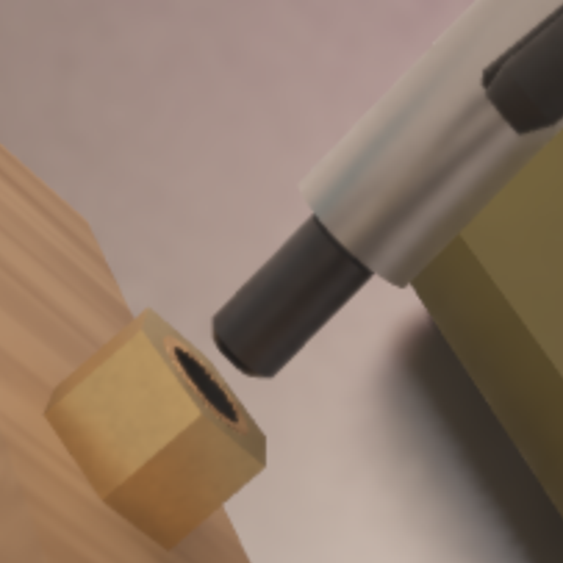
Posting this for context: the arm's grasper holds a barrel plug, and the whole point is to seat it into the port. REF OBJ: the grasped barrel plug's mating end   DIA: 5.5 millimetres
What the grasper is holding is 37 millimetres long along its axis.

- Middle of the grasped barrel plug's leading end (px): (234, 355)
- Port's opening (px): (205, 385)
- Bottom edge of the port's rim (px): (237, 422)
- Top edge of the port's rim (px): (174, 347)
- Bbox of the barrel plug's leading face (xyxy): [212, 333, 256, 377]
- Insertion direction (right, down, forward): [-0.76, 0.66, 0.01]
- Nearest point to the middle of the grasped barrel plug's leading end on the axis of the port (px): (233, 361)
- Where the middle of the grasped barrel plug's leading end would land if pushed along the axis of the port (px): (207, 379)
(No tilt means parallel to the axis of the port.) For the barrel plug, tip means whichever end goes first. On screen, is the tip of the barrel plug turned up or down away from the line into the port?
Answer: down
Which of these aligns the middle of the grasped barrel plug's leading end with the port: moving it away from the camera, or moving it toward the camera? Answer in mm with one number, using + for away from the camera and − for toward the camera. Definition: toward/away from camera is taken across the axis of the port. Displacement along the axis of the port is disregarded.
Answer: -2
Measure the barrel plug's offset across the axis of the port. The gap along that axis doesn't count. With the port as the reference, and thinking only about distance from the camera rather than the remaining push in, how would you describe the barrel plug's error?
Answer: Further from the camera than the target
